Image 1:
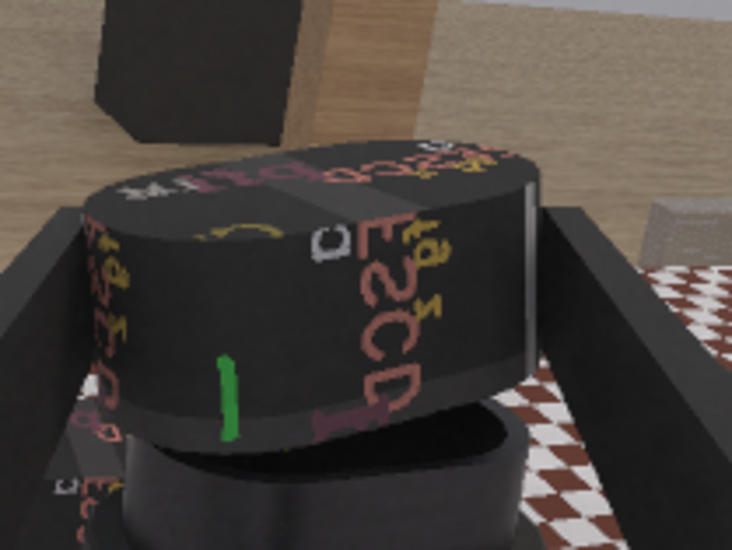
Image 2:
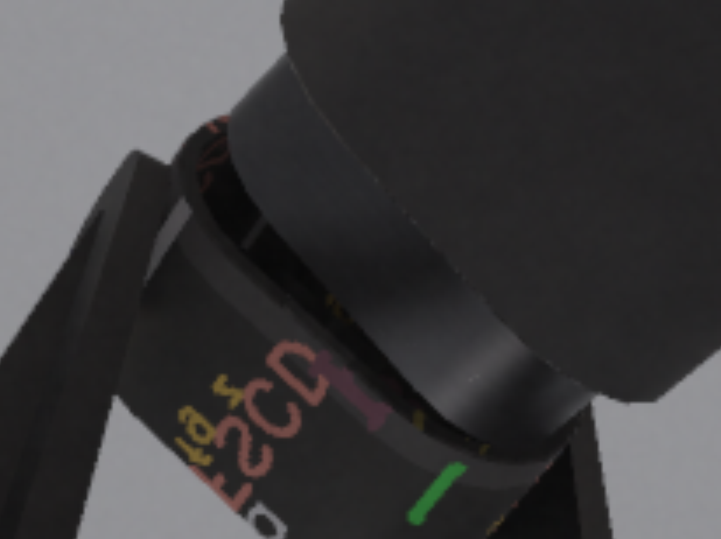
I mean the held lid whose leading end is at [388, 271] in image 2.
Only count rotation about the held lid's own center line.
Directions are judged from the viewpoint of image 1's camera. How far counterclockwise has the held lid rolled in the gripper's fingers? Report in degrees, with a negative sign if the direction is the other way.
29

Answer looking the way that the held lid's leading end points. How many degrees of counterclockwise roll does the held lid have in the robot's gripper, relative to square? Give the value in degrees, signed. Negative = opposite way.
29
